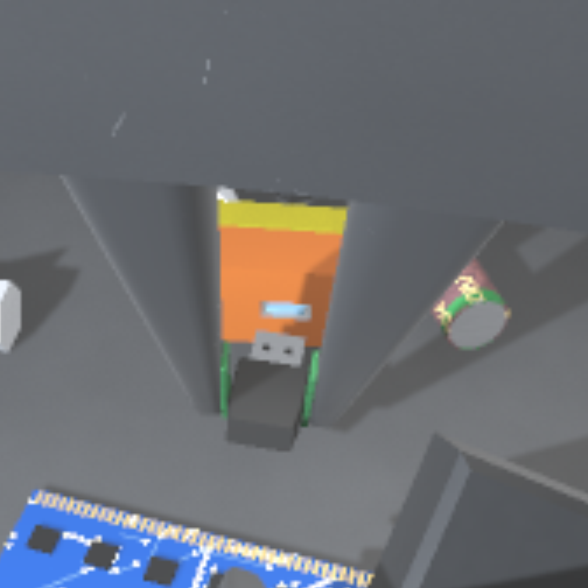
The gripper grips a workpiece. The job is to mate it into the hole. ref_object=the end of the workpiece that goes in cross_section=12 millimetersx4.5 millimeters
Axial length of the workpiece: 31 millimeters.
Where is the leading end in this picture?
(280, 339)
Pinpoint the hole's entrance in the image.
(285, 310)
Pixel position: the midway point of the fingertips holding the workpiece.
(265, 410)
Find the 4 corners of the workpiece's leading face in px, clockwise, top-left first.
(256, 329), (305, 337), (304, 350), (255, 342)
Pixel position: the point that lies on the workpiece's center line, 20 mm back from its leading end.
(267, 400)
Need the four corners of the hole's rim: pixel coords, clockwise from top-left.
(260, 301), (311, 305), (310, 320), (259, 316)
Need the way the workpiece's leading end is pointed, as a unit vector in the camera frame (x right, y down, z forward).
[0.18, -0.76, 0.63]
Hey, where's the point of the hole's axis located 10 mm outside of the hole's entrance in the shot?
(282, 338)
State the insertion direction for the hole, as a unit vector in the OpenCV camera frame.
[0.11, -0.76, 0.64]
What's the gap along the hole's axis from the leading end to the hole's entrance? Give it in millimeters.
9.9 mm
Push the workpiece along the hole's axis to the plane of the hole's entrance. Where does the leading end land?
(283, 312)
